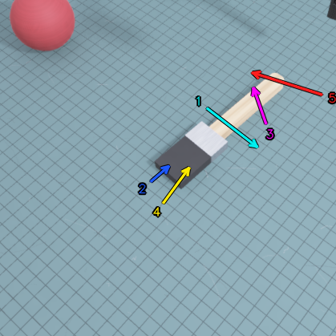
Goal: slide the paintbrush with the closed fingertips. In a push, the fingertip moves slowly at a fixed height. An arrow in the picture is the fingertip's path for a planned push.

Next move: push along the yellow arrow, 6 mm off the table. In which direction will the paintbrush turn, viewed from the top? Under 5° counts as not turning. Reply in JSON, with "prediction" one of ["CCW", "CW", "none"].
{"prediction": "none"}

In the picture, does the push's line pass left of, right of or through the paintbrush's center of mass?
Through it

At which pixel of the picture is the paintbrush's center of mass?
(217, 132)

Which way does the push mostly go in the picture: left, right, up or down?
up

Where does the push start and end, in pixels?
From (163, 202) to (188, 168)
